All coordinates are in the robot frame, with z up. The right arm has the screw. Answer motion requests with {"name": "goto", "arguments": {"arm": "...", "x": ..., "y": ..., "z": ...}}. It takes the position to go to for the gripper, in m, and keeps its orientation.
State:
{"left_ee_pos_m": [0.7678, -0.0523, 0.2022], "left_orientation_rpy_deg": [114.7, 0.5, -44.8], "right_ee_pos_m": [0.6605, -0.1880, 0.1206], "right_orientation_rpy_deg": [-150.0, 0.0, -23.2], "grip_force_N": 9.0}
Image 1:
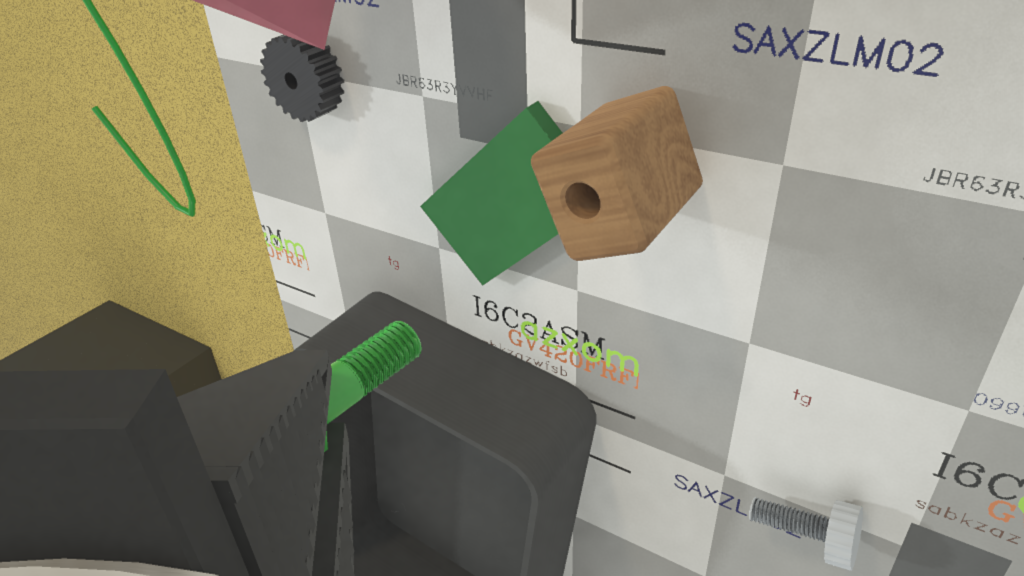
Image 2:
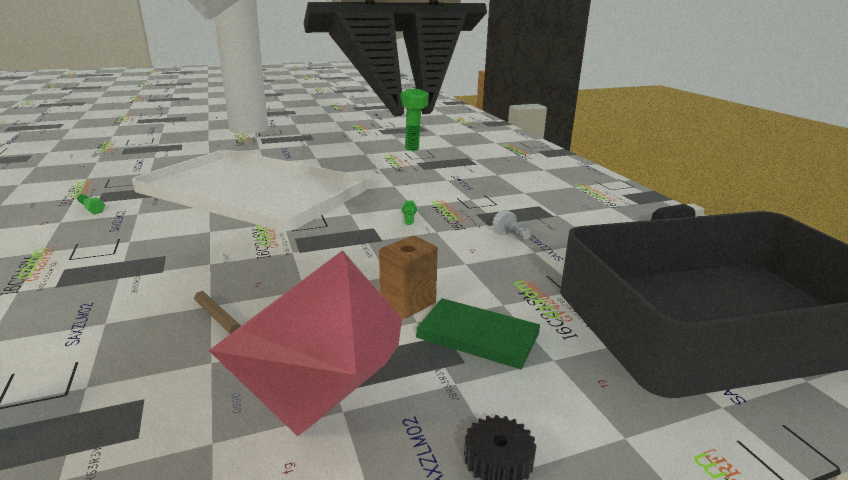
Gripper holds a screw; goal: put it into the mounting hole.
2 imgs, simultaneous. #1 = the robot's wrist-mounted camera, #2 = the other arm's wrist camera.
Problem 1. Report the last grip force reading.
9.0 N

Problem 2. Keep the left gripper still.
{"name": "goto", "arguments": {"arm": "left", "x": 0.7678, "y": -0.0523, "z": 0.2022}}

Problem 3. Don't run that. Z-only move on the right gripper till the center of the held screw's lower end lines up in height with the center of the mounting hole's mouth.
{"name": "goto", "arguments": {"arm": "right", "x": 0.6605, "y": -0.1880, "z": 0.0590}}
